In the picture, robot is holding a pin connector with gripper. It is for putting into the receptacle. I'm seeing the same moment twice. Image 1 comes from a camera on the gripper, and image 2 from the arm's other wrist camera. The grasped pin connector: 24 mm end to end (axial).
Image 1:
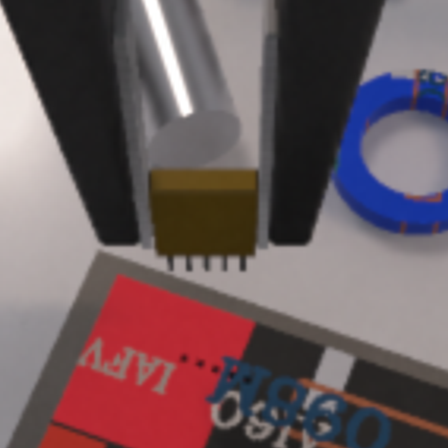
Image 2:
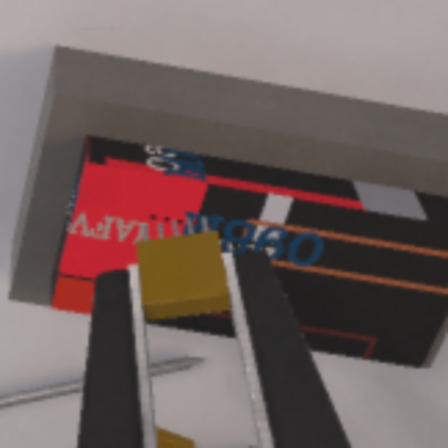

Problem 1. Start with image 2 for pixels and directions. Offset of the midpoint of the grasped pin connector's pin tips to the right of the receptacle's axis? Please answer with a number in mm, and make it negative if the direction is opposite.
-1.0
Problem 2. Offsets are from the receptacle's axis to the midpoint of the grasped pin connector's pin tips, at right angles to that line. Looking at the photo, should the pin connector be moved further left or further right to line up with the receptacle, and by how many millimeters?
Further right, 1.0 mm
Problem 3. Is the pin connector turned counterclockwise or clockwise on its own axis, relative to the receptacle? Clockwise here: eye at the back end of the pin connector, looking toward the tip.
counterclockwise
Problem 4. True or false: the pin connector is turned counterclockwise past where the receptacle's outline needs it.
True
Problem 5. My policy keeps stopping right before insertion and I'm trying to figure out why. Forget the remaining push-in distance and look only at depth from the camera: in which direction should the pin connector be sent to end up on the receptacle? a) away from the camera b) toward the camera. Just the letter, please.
a
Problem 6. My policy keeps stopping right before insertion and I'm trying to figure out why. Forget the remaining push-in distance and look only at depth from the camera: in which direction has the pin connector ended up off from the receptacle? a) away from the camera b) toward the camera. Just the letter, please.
b
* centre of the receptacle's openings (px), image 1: [215, 369]
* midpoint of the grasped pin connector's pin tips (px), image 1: [207, 268]
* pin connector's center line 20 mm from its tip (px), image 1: [204, 196]
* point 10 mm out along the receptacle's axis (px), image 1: [214, 341]
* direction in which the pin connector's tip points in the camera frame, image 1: [0.00, 0.30, 0.95]
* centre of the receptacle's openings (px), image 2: [180, 222]
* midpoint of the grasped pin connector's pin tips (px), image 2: [174, 222]
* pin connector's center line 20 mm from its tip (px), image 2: [184, 292]
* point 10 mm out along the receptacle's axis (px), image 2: [184, 252]
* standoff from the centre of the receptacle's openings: 13.9 mm
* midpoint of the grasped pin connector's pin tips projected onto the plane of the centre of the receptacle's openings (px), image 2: [168, 180]
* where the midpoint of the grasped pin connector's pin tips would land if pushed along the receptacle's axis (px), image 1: [208, 311]
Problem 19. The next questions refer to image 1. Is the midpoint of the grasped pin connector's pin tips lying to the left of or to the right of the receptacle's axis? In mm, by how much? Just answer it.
left, 0.7 mm
